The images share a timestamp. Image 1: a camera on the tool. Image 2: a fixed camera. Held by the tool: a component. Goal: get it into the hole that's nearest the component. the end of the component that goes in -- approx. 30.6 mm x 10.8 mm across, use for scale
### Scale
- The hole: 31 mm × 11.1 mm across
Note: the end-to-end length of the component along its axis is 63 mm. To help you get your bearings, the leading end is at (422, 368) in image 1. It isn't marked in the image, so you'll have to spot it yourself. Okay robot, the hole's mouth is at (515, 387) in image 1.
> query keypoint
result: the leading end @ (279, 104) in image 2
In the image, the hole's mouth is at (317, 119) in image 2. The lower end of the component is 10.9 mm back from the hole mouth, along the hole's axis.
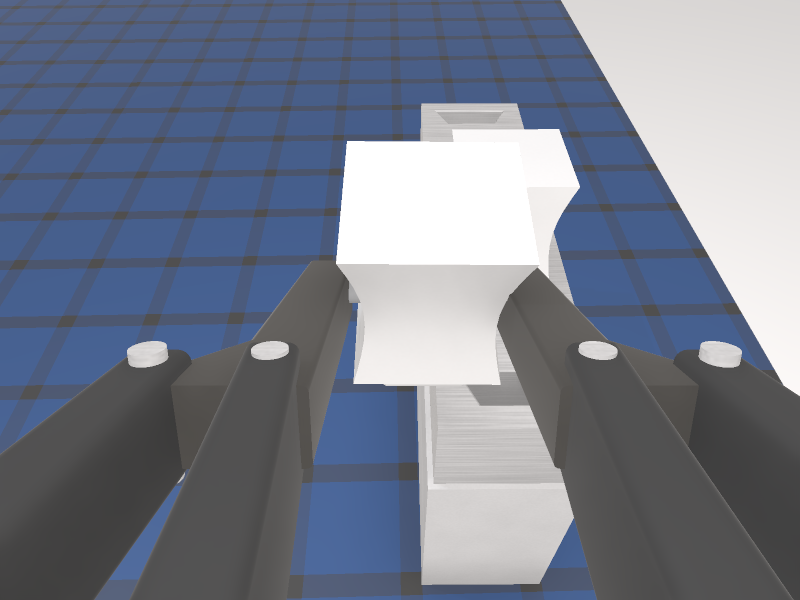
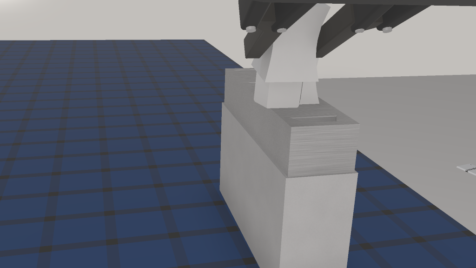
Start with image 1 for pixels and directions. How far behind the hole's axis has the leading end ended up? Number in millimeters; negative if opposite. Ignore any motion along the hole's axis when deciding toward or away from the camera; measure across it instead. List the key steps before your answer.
Image 1: leading end at (422, 368), hole at (515, 387)
Image 2: leading end at (279, 104), hole at (317, 119)
Let g be the gap along the axis, d the offset away from image 1's camera, and s the offset to the right in image 1
s ≈ -25.4 mm
In image 1 it looks -1.6 mm out along the axis: 0.58 g + 0.8 d + 0.11 s = -1.6
In image 2 it looks 7.0 mm out along the axis: 0.96 g + 0.28 d + 0.06 s = 7.0
Solving: g = 10.7 mm, d = -6.3 mm
Answer: -6.3
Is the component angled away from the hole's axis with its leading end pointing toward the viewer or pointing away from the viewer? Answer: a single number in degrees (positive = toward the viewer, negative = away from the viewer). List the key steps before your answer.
If it were straight, the component would be seen about 36° from end-on
It's seen about 28° from end-on
Its rear end leans 36 - 28 = 8° toward the viewer, so its leading end points away from the viewer
Answer: -8
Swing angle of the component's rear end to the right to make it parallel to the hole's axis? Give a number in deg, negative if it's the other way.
-2
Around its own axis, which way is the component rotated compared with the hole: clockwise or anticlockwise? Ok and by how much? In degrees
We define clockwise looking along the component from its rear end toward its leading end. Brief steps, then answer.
Across its leading end, its midline runs from (370, 367) to (474, 368)
Matched to the hole, that would run from (370, 368) to (474, 368)
So it's rolled about 0°
Answer: 0°
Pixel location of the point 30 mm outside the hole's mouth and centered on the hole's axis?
(532, 316)
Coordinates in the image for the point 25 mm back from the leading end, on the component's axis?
(426, 316)
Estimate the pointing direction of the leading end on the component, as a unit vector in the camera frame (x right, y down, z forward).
[-0.01, 0.58, 0.81]
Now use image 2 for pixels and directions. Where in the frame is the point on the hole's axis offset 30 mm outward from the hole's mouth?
(321, 72)
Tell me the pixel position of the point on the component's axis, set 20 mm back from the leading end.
(283, 73)
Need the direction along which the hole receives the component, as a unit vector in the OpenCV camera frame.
[-0.04, 0.95, 0.32]
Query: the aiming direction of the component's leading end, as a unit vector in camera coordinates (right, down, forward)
[-0.08, 0.89, 0.45]
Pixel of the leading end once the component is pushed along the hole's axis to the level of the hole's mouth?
(278, 121)
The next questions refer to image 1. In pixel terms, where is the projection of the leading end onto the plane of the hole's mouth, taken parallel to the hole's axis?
(421, 391)
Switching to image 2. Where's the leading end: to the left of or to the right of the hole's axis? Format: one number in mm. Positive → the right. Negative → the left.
-23.7
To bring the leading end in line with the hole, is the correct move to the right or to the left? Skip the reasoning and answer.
right
